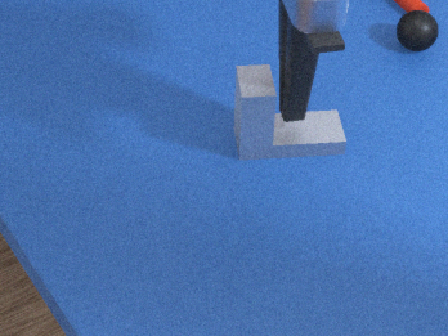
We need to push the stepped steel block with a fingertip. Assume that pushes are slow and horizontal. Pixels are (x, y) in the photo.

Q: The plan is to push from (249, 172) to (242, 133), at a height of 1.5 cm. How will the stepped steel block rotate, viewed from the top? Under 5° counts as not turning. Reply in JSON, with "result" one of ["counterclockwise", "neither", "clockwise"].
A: {"result": "clockwise"}
